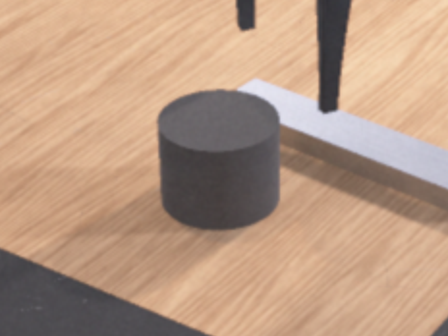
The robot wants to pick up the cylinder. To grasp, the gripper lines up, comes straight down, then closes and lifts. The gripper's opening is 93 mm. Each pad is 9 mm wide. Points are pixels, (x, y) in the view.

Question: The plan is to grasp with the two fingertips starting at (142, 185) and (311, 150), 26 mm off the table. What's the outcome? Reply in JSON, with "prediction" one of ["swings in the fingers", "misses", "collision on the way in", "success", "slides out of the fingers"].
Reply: {"prediction": "success"}
